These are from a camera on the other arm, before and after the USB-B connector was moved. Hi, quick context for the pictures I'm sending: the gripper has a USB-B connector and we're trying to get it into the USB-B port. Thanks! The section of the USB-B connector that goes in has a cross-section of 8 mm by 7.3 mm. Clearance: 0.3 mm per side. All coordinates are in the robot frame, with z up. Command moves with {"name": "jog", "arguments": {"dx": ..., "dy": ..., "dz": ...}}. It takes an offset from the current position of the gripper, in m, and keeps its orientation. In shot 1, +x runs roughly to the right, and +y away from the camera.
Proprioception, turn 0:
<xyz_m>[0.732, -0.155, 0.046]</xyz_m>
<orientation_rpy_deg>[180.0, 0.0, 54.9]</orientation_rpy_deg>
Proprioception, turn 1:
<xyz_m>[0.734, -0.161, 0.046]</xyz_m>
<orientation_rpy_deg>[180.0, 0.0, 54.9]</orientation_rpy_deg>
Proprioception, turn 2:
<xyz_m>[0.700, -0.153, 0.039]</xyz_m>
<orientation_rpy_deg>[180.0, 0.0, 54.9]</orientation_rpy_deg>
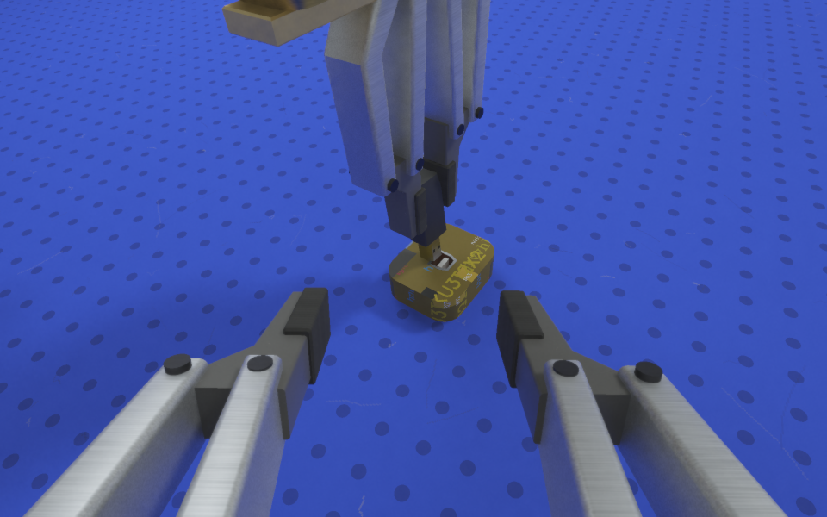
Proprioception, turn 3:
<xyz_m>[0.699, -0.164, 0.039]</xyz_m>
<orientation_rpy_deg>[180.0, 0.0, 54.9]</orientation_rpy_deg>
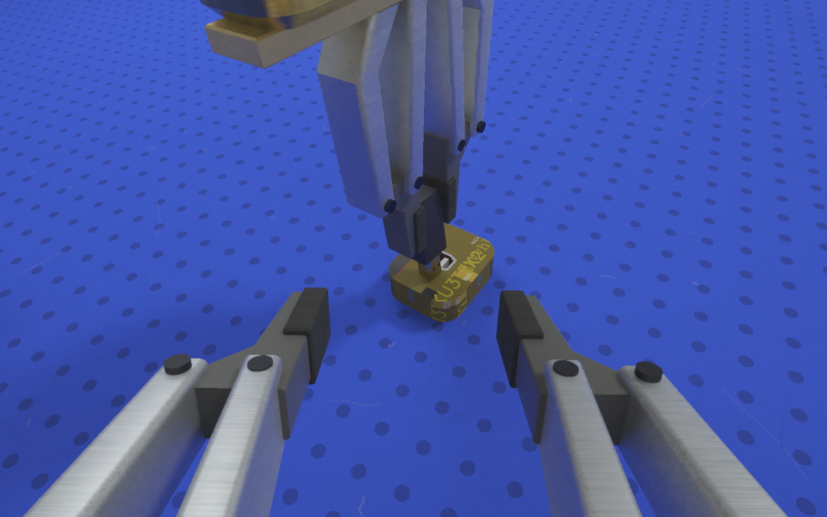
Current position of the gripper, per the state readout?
[0.699, -0.164, 0.039]
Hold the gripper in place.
{"name": "jog", "arguments": {"dx": 0.000, "dy": 0.000, "dz": 0.000}}
